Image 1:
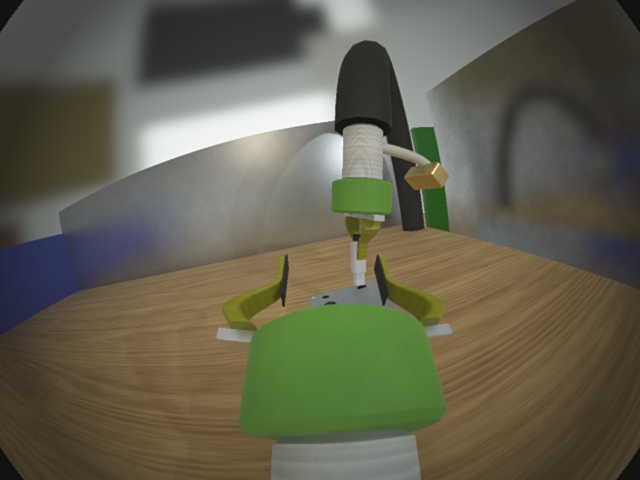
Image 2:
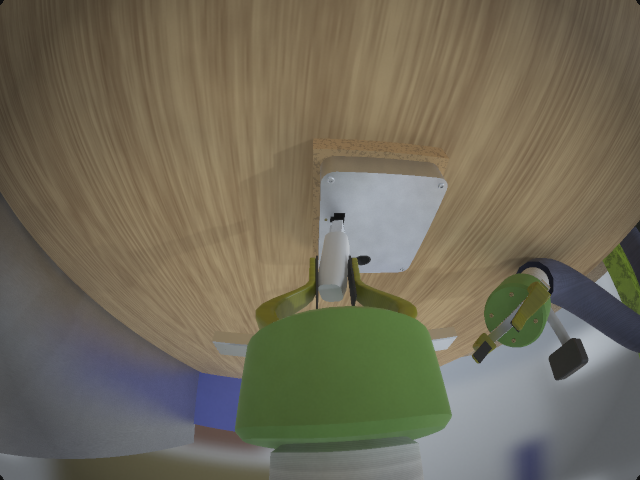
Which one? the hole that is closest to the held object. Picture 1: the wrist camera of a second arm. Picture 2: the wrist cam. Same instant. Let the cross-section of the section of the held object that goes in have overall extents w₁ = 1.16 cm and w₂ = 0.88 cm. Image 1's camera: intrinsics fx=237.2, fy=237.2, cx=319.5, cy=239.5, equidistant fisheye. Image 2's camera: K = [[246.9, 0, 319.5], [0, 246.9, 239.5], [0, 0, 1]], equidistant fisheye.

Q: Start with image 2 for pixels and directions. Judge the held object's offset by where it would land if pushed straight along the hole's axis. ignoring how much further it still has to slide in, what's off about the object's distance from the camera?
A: it's too far
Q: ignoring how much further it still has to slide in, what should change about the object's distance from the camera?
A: make it closer
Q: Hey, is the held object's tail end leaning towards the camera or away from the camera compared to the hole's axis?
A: towards
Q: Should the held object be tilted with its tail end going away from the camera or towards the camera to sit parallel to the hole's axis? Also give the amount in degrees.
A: 10.6 degrees away
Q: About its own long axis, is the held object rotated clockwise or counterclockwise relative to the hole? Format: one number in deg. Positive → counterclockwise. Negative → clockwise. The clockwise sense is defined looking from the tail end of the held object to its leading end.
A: 14.7
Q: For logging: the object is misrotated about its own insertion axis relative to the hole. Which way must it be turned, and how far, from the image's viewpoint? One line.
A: clockwise 14.7 degrees
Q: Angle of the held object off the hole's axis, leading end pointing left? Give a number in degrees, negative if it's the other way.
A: -7.0
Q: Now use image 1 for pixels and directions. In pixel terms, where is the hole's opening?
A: (361, 287)
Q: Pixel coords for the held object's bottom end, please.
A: (359, 284)
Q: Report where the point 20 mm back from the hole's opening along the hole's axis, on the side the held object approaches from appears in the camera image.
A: (359, 272)
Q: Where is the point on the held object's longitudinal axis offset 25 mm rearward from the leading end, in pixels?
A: (358, 264)
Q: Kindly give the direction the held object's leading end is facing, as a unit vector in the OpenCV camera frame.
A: [0.05, 1.00, 0.01]
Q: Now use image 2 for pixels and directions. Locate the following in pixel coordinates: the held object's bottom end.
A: (339, 227)
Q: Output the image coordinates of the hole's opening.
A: (338, 219)
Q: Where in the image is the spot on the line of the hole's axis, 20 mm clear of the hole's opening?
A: (340, 243)
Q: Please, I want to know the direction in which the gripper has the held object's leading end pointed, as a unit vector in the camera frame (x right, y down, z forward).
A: [0.13, -0.65, 0.75]
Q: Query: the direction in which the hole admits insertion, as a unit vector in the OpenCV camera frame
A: [-0.01, -0.77, 0.64]
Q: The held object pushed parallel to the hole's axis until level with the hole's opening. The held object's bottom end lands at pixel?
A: (338, 222)
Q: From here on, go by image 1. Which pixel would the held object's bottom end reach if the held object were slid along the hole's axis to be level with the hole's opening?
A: (359, 287)
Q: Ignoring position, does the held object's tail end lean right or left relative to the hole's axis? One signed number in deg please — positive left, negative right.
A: -6.5
